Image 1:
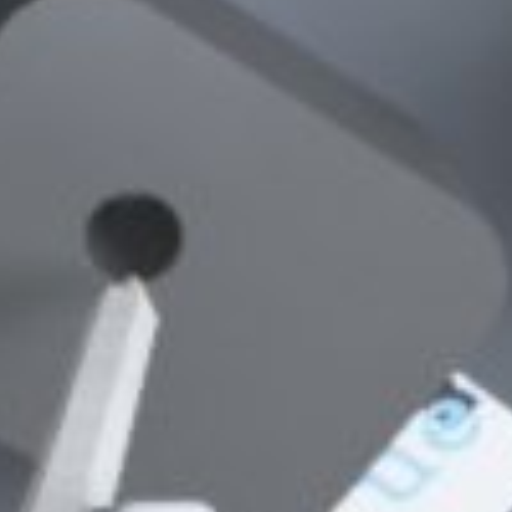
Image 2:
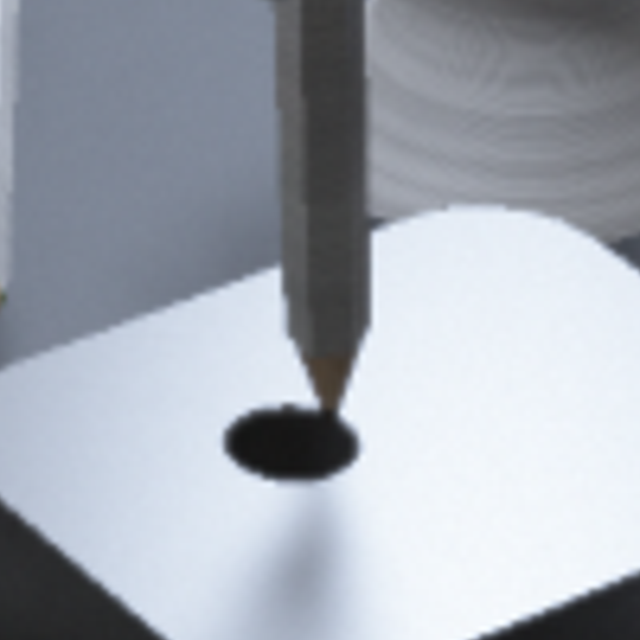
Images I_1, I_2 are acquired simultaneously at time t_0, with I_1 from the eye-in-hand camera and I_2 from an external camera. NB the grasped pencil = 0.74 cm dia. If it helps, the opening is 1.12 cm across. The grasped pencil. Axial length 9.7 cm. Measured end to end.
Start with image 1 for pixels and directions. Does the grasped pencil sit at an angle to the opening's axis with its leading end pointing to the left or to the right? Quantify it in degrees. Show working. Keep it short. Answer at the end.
Leading end at (134, 276)
30 mm back along its center line: (98, 397)
If it were straight, that would be at (144, 400)
The difference has a component of 45.2 px to the left
At about 10.21 px/mm, that's 45.2 / 10.21 = 4.4 mm
Its back end leans asin(4.4 / 30) = 8° that way, so its leading end points to the right
So: Right, 8°

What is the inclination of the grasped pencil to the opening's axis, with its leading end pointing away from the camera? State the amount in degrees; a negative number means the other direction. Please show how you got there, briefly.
Leading end at (134, 276)
30 mm back along its center line: (98, 397)
If it were straight, that would be at (144, 400)
The difference has a component of 4.3 px nearer to the camera
At about 8.97 px/mm, that's 4.3 / 8.97 = 0.5 mm
Its back end leans asin(0.5 / 30) = 1° that way, so its leading end points further from the camera
So: 1

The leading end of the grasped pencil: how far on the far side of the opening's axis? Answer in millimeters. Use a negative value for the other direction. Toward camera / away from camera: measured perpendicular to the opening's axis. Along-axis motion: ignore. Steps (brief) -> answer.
Image 1: leading end at (134, 276), opening at (131, 240)
Image 2: leading end at (330, 424), opening at (292, 443)
Let g be the gap along the axis, d the offset away from image 1's camera, and s the offset to the right in image 1
s ≈ 0.0 mm
In image 1 it looks 4.2 mm out along the axis: 0.38 g + 0.93 d = 4.2
In image 2 it looks 1.8 mm out along the axis: 0.83 g - 0.15 d + 0.54 s = 1.8
Solving: g = 2.8 mm, d = 3.4 mm
So: 3.4

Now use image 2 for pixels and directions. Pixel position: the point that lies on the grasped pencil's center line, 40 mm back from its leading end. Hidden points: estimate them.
(320, 60)

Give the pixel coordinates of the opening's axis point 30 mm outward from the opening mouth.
(303, 147)

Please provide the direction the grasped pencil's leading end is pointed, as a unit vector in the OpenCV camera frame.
[0.01, 0.74, 0.67]

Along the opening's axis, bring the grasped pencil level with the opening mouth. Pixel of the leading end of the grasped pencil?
(329, 451)

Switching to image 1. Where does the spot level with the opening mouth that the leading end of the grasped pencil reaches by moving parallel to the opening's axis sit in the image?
(133, 267)
